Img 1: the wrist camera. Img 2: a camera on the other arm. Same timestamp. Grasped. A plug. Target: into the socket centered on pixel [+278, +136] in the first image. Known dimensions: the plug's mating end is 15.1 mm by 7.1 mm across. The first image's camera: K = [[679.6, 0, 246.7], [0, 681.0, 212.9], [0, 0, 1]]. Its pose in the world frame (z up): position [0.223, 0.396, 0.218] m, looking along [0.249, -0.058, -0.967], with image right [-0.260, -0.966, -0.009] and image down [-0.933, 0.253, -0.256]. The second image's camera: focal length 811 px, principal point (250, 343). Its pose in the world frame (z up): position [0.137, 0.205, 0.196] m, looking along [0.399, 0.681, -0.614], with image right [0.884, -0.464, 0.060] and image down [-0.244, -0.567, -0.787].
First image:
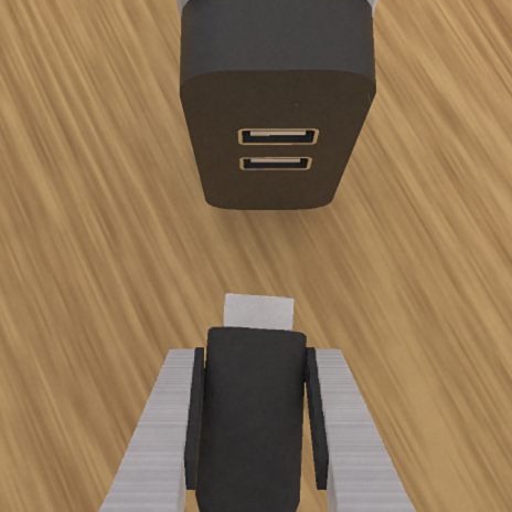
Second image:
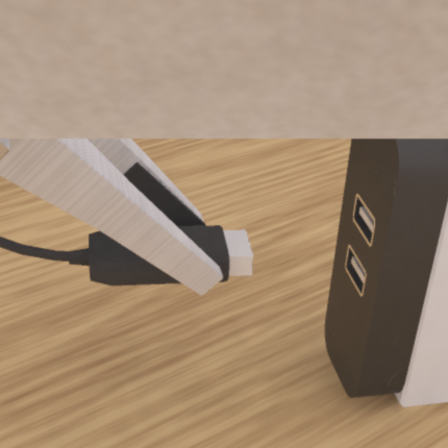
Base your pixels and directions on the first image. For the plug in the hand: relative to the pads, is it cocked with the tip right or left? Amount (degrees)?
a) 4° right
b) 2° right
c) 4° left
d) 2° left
a
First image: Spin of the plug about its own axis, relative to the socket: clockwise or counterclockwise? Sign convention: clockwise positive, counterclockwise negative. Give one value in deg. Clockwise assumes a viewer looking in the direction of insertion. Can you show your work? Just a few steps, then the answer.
Across its tip, its midline runs from (225, 295) to (293, 299)
Matched to the socket, that would run from (225, 295) to (293, 299)
So it's rolled about 0°
So: 0
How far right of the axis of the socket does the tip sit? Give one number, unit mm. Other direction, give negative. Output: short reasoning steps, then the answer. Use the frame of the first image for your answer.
Tip at (259, 297), socket at (278, 136)
Gap along the axis ≈ 33.8 mm
Pushed straight in, it lands at (258, 154)
Its miss has a component of 19.4 px left
Scale that way ≈ 4.38 px/mm
Offset = 19.4 / 4.38 = 4.4 mm
So: -4.4
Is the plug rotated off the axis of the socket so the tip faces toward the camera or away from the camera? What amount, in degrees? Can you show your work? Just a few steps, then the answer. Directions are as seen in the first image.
If it were straight, the plug would be seen about 82° from end-on
It's seen about 82° from end-on
Its tail end leans 82 - 82 = 0°
So: 0°
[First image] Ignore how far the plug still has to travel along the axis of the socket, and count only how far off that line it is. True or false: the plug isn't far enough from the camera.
False
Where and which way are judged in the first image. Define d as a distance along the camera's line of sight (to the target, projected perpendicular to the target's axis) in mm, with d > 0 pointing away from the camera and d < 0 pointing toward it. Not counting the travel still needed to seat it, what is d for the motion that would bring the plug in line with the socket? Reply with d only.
-11.3
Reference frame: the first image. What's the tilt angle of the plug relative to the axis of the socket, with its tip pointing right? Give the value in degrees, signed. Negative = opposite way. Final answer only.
+4
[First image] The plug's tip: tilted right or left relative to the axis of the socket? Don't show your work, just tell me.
right
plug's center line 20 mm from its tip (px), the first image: (253, 389)
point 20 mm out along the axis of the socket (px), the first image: (279, 225)
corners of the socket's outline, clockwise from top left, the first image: (241, 130), (315, 129), (312, 143), (242, 143)
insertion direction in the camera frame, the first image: [0.00, -0.97, 0.26]
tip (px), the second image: (248, 252)
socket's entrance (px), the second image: (363, 219)
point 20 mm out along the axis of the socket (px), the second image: (299, 223)
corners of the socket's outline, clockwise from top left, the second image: (357, 195), (374, 221), (370, 244), (353, 218)
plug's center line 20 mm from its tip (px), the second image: (183, 254)
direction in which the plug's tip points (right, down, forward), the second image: [0.99, -0.05, 0.16]
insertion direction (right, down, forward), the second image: [0.97, -0.09, 0.21]
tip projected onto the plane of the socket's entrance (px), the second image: (354, 245)
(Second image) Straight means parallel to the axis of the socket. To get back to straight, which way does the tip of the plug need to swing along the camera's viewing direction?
Away from the camera
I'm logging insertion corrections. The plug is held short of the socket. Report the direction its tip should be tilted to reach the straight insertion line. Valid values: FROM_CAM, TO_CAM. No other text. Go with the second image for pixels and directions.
FROM_CAM
